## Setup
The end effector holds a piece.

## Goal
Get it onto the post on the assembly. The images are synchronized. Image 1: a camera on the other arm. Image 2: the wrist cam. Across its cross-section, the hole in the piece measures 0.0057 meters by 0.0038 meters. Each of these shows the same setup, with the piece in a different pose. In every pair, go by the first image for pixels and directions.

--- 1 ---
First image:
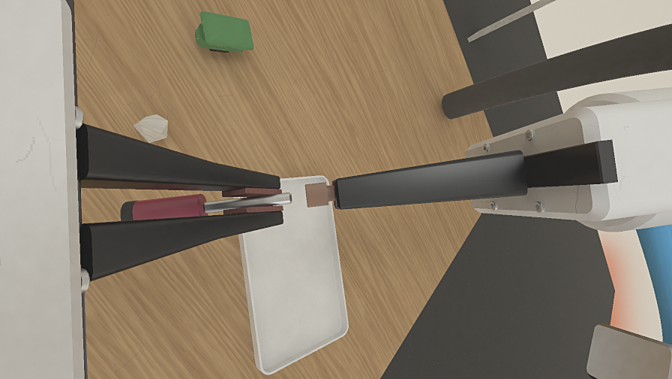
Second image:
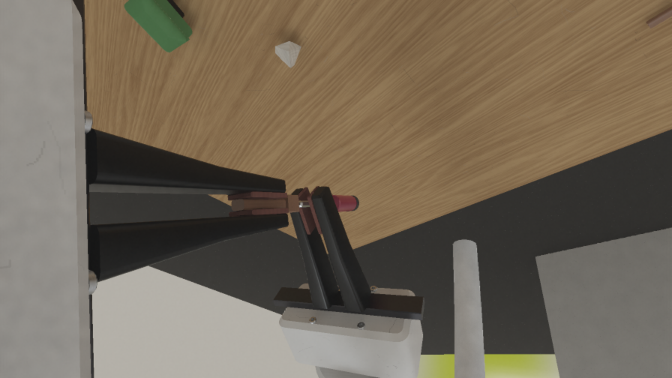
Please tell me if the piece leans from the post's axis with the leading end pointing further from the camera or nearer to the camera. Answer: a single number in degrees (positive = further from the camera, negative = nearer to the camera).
0
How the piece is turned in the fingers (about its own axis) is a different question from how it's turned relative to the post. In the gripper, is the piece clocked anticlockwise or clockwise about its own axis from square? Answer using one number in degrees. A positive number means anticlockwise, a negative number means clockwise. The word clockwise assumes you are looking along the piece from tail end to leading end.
0
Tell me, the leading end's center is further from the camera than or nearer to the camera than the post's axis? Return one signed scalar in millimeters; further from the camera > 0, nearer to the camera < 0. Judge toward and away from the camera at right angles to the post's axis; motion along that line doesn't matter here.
0.0
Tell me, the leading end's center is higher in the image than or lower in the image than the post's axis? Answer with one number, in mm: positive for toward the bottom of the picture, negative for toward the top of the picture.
0.0
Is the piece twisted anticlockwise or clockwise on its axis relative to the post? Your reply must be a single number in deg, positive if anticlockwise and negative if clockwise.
0
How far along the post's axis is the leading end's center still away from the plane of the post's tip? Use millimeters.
6.7 mm

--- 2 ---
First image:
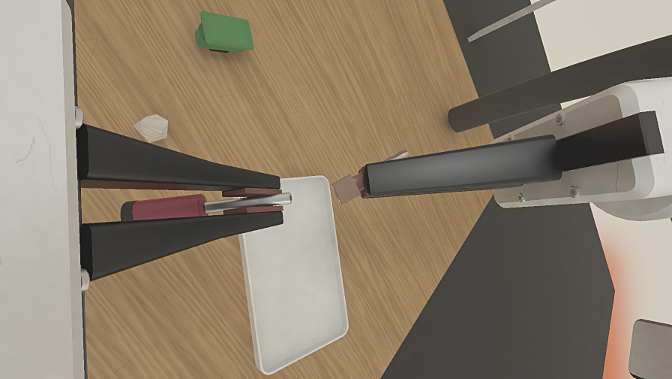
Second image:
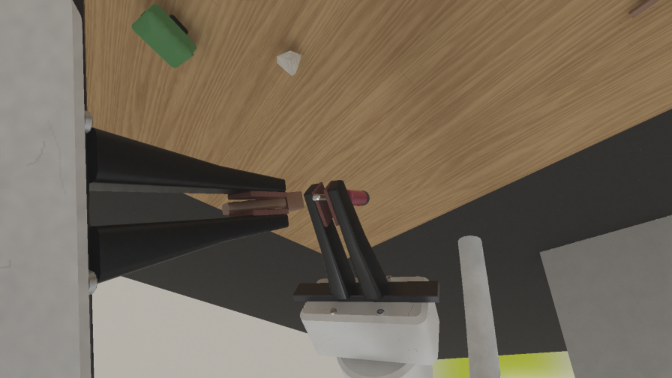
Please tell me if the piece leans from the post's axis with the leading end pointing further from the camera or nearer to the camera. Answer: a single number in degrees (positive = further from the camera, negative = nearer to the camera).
1
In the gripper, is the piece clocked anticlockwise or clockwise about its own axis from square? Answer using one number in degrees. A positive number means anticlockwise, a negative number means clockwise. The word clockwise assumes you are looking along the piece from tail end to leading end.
6
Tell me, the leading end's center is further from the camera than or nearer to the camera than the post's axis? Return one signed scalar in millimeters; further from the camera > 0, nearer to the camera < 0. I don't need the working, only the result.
-2.6
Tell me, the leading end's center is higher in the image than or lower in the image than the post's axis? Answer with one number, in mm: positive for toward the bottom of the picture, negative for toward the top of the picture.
0.7
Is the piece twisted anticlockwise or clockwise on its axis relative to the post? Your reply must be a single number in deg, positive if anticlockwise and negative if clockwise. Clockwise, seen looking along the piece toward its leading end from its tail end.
2
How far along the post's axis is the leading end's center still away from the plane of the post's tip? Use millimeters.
20.3 mm

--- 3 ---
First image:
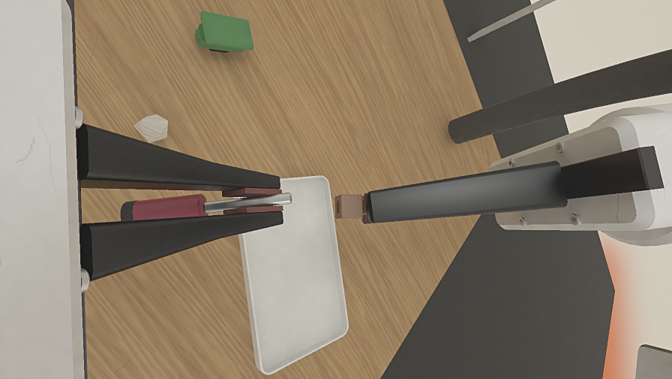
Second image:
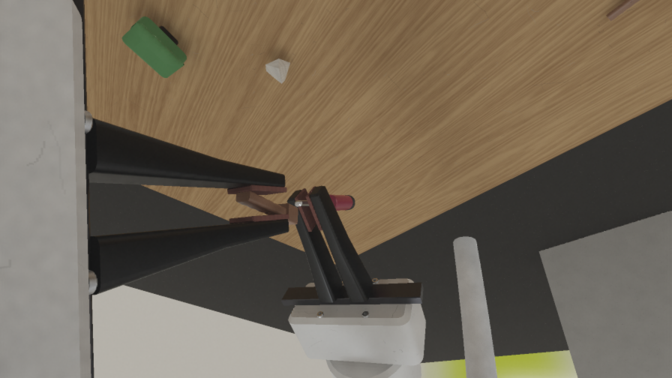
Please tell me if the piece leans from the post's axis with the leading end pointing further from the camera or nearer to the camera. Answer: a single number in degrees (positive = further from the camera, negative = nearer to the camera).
-15
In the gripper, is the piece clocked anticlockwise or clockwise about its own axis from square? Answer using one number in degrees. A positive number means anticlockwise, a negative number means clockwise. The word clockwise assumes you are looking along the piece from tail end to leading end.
-1
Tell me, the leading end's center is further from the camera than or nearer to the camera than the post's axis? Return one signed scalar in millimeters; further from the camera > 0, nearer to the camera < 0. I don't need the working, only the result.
-8.2
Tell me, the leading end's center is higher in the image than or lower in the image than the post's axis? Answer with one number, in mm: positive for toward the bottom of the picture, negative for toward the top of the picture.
6.6
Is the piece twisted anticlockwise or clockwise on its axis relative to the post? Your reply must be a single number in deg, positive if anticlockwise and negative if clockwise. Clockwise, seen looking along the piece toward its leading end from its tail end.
-5
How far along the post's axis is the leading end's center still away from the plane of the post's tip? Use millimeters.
20.1 mm

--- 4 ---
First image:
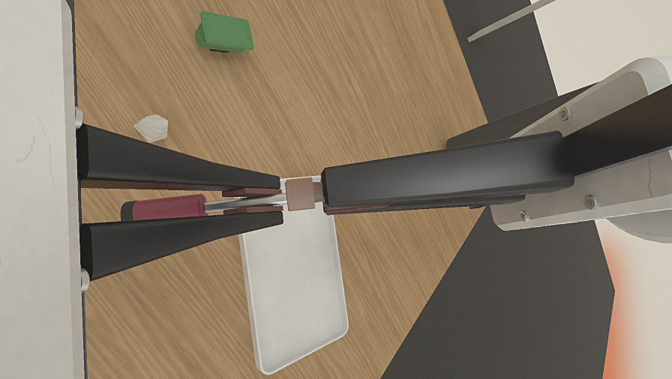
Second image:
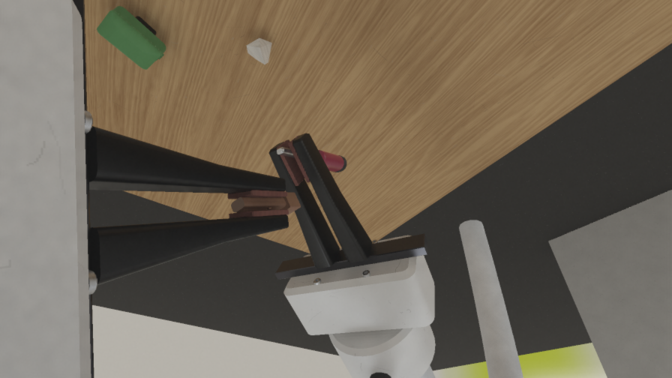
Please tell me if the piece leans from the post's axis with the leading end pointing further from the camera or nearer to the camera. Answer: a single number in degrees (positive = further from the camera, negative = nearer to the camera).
0
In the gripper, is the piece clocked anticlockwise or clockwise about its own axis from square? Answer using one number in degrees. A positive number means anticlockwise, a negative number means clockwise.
22
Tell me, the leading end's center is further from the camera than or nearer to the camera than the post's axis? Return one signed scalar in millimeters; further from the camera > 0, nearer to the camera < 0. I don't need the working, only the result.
-29.7
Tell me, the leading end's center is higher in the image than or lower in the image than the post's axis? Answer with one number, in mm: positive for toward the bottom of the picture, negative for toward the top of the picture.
-1.3
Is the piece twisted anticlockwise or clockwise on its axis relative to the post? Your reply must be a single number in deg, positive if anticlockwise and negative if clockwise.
12
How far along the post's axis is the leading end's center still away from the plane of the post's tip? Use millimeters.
0.2 mm
